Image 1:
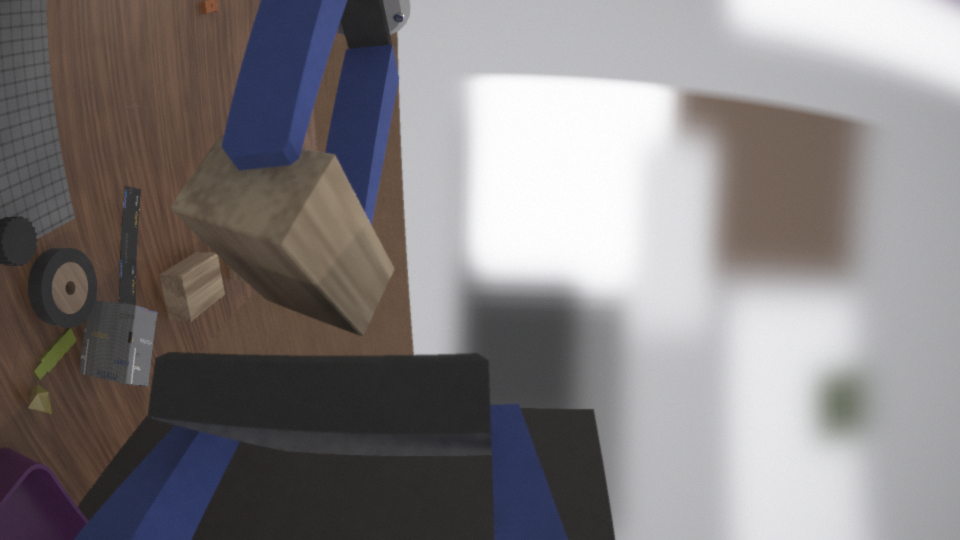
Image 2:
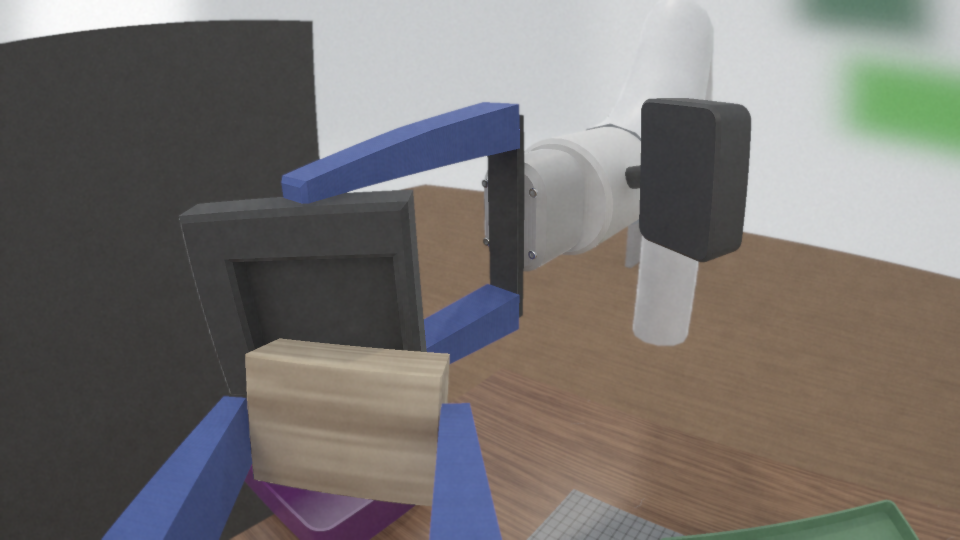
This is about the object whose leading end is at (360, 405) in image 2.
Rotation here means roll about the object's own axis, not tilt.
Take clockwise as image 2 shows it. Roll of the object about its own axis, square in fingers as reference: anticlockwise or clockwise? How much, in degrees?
5° clockwise

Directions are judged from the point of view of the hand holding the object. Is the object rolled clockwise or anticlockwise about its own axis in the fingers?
Clockwise

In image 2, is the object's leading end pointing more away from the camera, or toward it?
Away

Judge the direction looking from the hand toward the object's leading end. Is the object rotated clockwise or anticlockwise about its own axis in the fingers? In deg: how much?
5° clockwise
